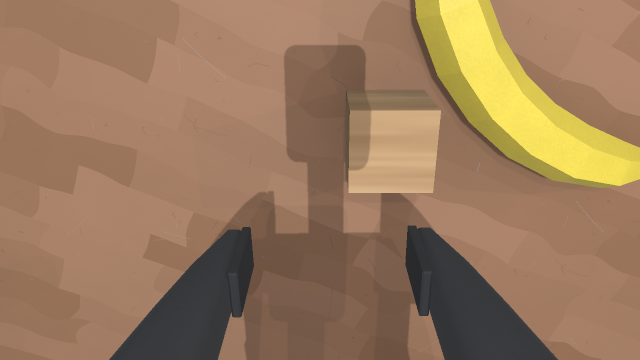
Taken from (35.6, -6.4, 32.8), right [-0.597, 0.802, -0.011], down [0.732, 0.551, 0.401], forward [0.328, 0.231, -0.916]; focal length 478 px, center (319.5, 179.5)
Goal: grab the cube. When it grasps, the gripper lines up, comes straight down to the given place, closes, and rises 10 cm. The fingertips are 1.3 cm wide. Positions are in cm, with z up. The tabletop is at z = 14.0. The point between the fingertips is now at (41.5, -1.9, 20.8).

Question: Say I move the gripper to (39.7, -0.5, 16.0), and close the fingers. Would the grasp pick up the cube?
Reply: Yes.
